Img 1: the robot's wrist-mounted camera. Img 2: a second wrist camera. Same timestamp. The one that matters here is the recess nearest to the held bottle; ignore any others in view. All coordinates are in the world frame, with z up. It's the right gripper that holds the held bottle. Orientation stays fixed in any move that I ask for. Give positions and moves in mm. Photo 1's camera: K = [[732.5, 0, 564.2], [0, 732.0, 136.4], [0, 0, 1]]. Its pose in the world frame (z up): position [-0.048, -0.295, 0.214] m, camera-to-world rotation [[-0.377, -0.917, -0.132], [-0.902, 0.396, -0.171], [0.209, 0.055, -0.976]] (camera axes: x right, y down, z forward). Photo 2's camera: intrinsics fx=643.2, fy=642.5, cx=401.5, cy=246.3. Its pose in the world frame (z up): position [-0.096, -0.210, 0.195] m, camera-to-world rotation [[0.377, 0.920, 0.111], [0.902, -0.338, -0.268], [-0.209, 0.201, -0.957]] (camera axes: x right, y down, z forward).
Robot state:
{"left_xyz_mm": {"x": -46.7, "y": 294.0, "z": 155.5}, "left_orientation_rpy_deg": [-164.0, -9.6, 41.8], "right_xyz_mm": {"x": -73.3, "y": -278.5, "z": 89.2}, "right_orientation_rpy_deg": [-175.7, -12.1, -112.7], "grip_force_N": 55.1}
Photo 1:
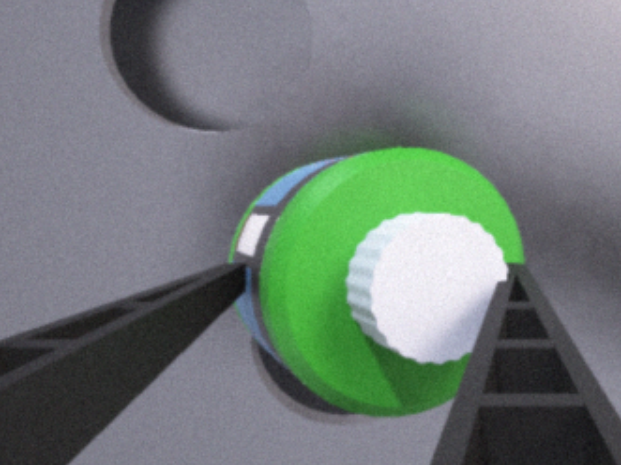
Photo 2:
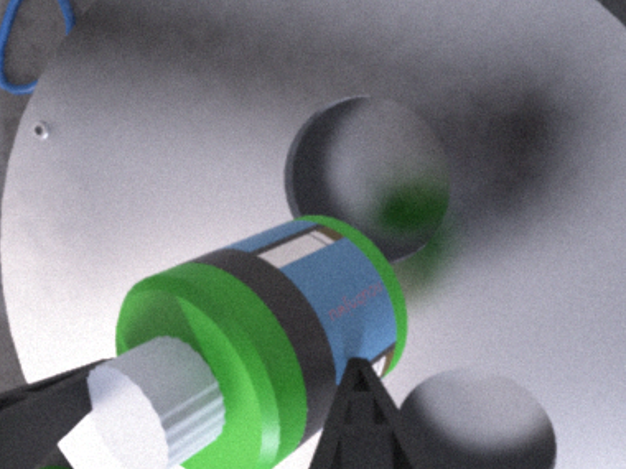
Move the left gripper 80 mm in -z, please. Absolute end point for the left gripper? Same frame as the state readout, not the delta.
{"x": -46.7, "y": 294.0, "z": 75.5}
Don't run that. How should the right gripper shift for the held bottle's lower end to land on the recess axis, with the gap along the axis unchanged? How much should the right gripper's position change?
{"x": -22.5, "y": 9.2, "z": 0.0}
